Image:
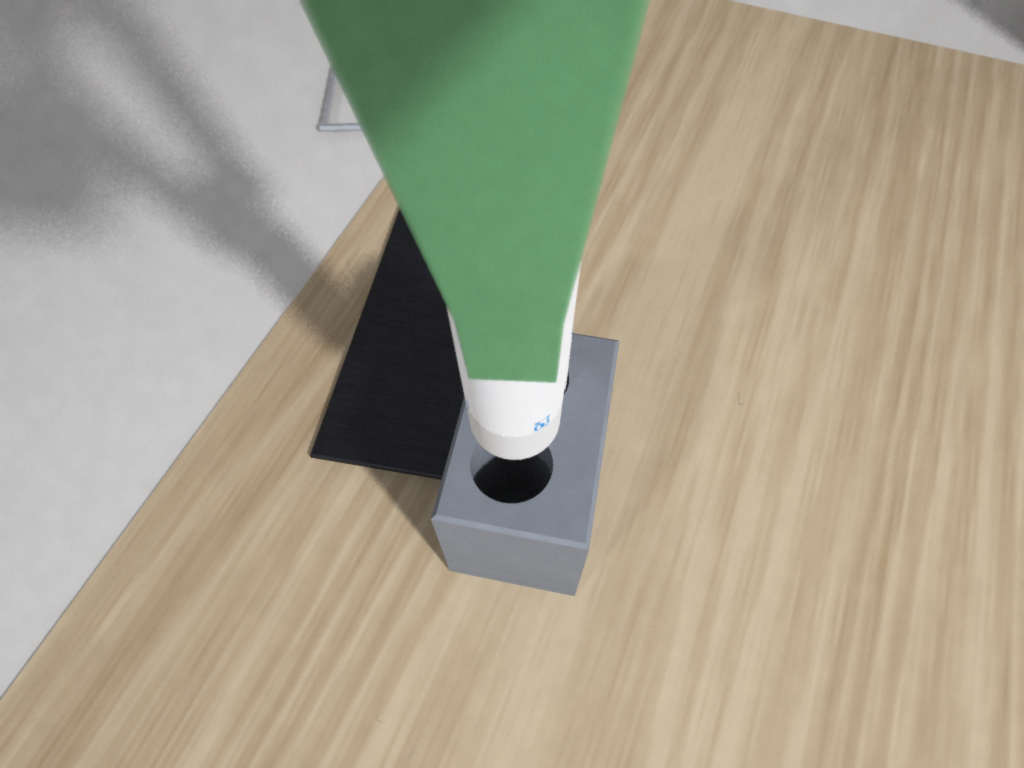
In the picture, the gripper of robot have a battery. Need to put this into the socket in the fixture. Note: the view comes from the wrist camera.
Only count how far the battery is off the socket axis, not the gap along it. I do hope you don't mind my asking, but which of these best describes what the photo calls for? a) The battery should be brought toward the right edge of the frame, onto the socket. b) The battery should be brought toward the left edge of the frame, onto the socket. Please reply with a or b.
b

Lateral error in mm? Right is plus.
1 mm

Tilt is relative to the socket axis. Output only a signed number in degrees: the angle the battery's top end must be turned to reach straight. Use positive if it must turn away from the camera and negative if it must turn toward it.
4.9

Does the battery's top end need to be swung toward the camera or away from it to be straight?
The top end needs to be swung away from the camera.
